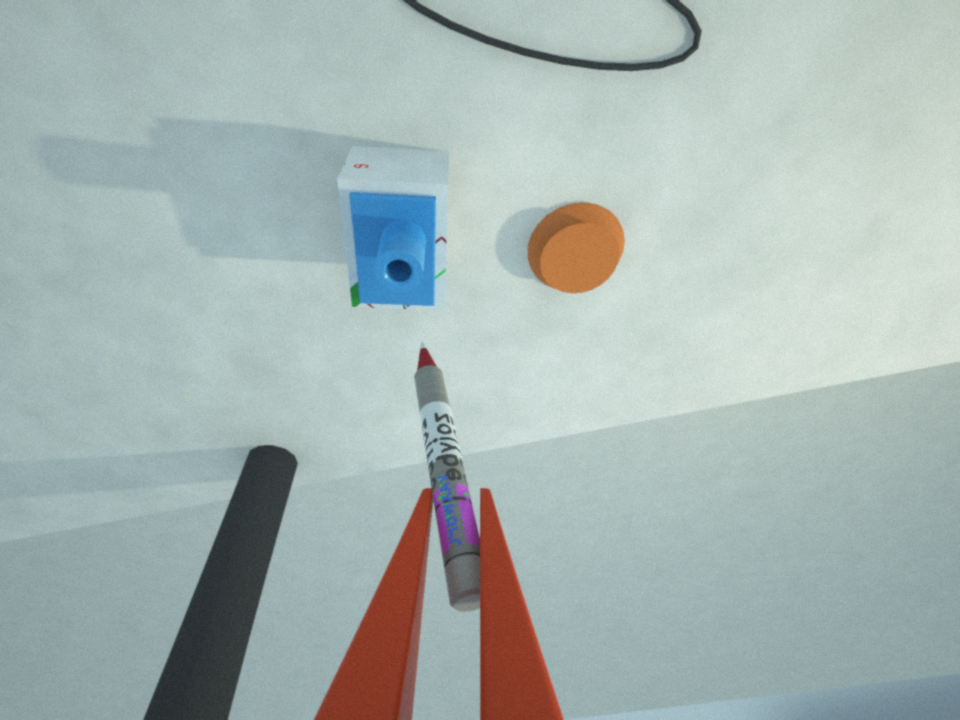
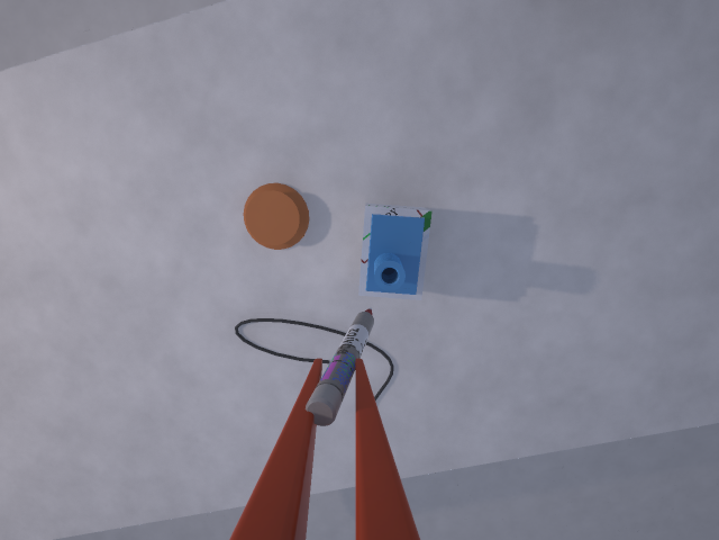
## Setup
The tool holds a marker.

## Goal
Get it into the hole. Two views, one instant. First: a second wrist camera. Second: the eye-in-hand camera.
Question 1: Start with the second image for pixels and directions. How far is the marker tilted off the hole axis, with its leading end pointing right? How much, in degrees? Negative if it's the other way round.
9.4
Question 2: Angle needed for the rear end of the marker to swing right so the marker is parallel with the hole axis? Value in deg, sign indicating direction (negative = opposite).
9.4
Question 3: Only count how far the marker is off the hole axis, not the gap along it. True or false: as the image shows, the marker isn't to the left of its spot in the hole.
False
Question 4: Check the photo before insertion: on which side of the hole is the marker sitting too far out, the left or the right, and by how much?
The left, 15.8 mm
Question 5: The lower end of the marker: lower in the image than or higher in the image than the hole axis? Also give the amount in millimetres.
Lower, 5.0 mm
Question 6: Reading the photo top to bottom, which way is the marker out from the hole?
Toward the bottom
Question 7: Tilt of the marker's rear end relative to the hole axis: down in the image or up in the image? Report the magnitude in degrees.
Down, 0.3 degrees
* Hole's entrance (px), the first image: (398, 272)
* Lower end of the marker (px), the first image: (422, 343)
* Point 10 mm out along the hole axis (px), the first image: (397, 282)
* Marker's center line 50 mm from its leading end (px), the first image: (438, 430)
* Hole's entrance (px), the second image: (389, 276)
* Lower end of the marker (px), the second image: (370, 308)
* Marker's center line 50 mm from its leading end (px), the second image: (354, 341)
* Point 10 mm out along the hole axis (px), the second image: (390, 279)
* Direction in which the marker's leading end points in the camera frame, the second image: [0.20, -0.22, 0.95]
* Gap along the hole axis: 66.4 mm
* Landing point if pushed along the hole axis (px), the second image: (370, 281)
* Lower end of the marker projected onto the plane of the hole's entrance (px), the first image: (428, 263)
